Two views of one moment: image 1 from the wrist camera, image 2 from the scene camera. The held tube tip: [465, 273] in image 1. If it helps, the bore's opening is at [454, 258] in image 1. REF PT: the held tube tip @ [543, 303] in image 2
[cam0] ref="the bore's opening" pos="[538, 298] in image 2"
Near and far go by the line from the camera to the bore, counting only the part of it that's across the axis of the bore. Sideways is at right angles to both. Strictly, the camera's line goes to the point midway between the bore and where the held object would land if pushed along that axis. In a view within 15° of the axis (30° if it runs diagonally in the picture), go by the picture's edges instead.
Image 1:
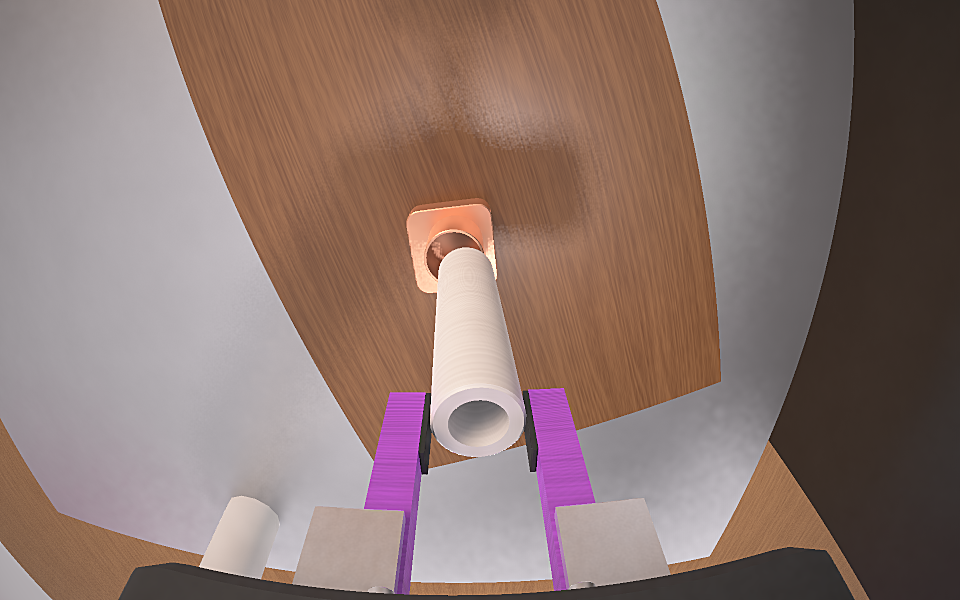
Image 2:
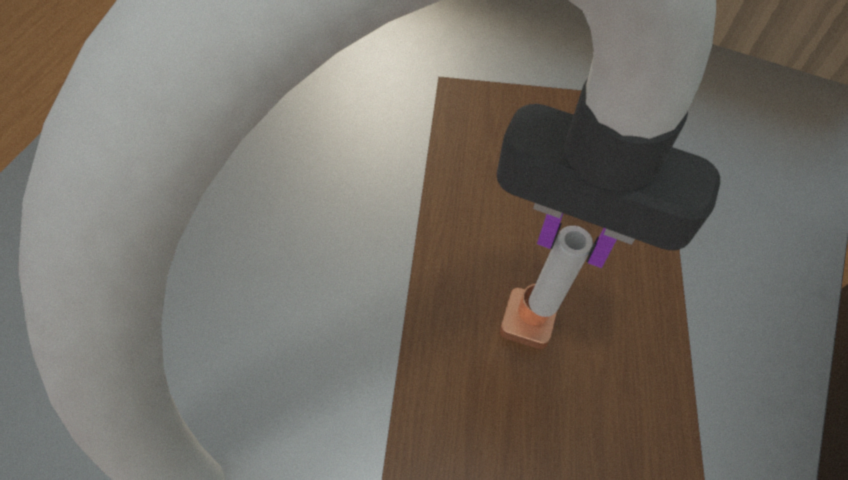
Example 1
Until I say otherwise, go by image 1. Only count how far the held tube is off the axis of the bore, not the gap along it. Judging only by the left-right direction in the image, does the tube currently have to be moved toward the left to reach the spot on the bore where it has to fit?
Yes

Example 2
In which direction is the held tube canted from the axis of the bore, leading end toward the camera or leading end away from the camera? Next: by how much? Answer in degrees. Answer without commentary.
0°

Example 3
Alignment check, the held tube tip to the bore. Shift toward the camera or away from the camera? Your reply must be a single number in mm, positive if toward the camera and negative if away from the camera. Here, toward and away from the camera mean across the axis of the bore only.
5.8

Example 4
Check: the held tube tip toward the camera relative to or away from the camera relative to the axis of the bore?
away

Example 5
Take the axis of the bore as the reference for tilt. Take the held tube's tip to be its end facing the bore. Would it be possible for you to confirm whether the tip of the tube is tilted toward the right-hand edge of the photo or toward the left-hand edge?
It is tilted toward the left-hand edge.

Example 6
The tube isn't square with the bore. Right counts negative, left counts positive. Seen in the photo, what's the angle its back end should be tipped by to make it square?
2°
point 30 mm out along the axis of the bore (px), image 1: [452, 280]
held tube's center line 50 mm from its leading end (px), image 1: [469, 316]
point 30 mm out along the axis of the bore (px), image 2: [544, 284]
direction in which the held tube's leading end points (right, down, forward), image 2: [-0.06, 0.51, 0.86]
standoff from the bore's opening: 5.8 mm
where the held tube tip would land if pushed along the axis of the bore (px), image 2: [542, 305]
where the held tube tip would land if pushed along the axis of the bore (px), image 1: [465, 269]

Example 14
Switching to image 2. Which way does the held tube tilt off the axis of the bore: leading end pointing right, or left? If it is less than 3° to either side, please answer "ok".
ok

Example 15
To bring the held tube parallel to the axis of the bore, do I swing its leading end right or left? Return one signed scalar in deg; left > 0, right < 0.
-2
